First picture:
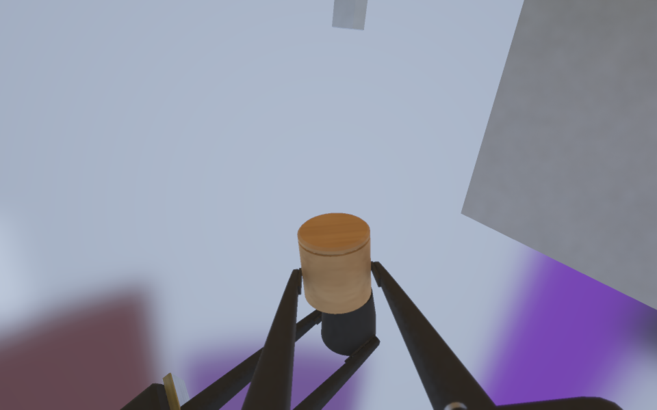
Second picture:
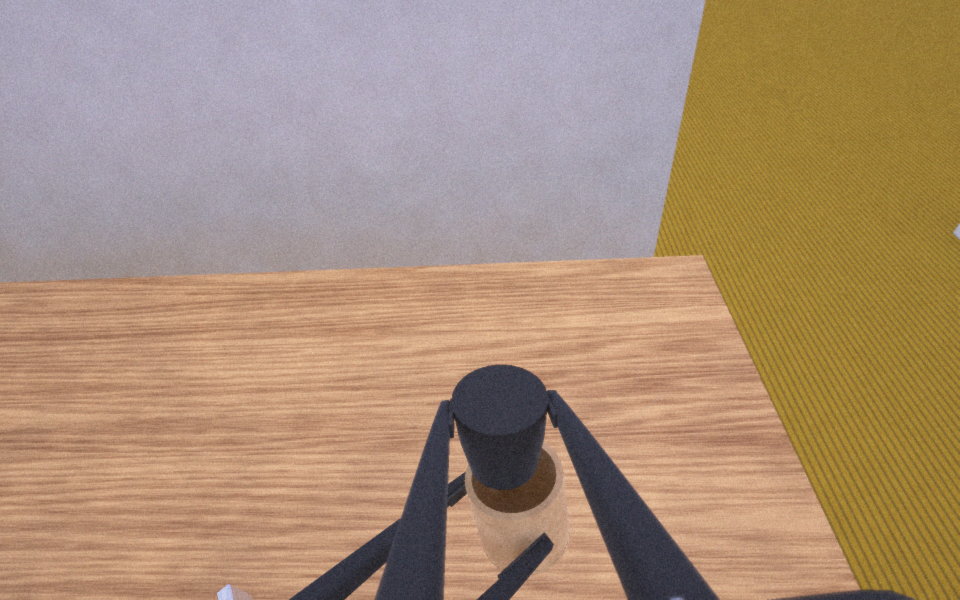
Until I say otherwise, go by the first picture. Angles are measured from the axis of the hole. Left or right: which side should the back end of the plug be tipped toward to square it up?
Right

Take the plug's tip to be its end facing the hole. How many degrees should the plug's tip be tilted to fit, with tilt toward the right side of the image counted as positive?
-3°

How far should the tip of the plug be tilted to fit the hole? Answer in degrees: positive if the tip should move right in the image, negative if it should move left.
-3°

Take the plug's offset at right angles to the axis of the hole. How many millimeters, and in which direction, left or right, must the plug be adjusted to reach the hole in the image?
6 mm, left

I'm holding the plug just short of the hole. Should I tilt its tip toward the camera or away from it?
Away from the camera.

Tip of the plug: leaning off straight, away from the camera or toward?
Toward

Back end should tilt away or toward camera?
toward
